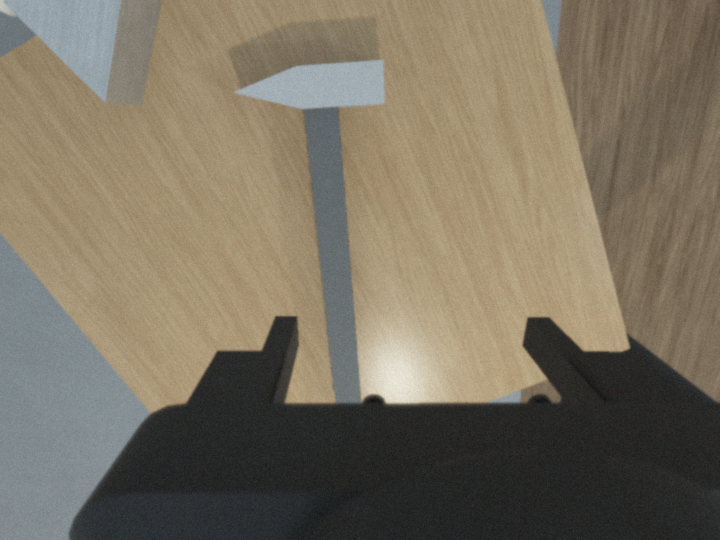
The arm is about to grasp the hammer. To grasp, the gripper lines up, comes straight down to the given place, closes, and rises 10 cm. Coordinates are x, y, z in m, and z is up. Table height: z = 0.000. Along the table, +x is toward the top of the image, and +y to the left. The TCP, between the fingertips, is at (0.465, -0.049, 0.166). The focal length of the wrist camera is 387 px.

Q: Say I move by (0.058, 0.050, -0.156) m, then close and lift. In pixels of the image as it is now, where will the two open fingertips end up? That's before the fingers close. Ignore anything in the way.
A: (250, 141) and (369, 142)

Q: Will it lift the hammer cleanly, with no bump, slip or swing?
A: Yes.
